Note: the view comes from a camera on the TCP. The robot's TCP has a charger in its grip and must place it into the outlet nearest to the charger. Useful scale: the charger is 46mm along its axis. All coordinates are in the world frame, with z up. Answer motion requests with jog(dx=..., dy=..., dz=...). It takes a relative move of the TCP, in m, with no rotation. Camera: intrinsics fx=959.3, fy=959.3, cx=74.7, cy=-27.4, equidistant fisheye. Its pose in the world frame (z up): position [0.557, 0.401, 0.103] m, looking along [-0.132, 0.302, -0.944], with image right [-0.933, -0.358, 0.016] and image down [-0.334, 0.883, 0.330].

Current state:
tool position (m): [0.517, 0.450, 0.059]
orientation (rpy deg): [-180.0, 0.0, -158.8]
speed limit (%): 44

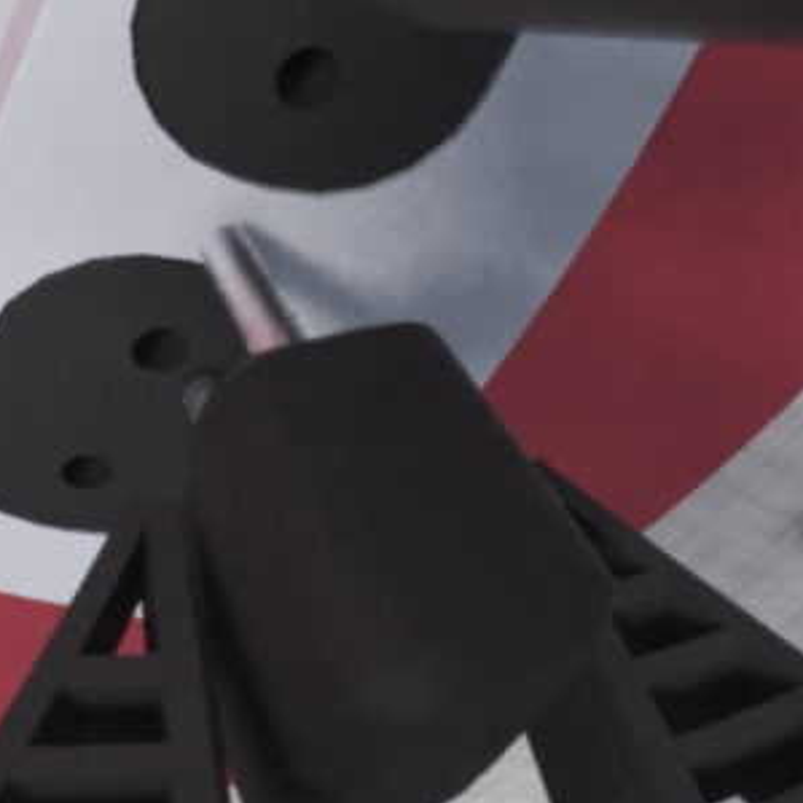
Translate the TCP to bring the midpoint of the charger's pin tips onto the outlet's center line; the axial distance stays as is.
jog(dx=0.002, dy=0.015, dz=0.000)
